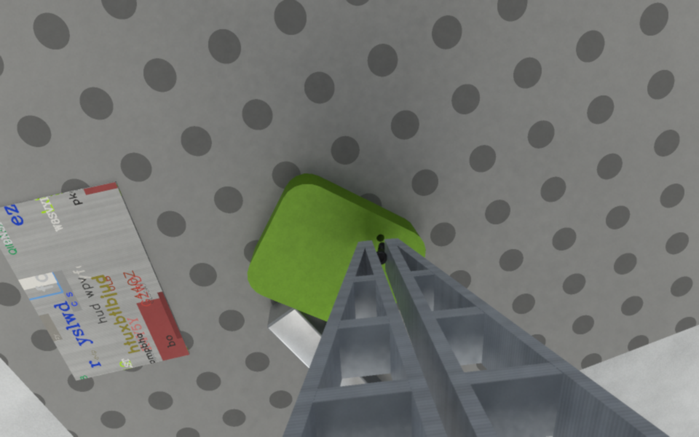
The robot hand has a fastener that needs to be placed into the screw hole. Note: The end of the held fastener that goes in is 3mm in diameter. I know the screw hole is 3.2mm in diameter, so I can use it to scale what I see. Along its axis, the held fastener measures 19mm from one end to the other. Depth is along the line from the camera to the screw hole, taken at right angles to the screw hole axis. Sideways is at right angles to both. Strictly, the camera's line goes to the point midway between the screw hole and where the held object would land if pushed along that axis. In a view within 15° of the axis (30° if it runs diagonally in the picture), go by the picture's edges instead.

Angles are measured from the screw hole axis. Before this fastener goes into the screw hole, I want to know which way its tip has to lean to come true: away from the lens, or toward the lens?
Toward the lens
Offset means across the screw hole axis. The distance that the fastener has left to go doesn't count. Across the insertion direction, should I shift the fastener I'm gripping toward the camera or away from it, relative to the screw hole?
I should shift it toward the camera.
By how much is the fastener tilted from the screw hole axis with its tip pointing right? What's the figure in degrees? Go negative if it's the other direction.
7
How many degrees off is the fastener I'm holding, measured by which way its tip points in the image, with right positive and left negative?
7°
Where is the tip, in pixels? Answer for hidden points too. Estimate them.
[382, 245]
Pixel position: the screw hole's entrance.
[380, 238]
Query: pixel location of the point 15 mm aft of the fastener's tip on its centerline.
[380, 255]
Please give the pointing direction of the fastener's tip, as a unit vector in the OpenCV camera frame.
[0.12, -0.17, 0.98]
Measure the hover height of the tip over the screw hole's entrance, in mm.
3.9 mm
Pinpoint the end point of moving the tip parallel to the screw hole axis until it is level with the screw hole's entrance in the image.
[380, 241]
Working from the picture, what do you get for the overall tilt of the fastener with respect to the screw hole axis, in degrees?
16°
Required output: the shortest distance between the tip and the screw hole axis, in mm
1.6 mm
